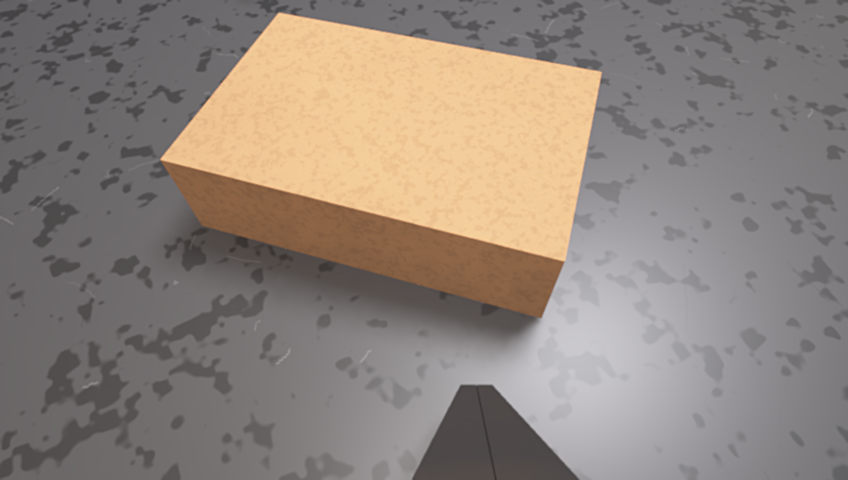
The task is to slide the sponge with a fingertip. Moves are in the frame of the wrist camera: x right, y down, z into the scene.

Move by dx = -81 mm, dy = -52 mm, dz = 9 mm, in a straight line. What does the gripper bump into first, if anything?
Nothing

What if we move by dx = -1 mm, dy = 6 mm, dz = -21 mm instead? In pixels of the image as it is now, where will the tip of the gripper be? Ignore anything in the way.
[484, 463]
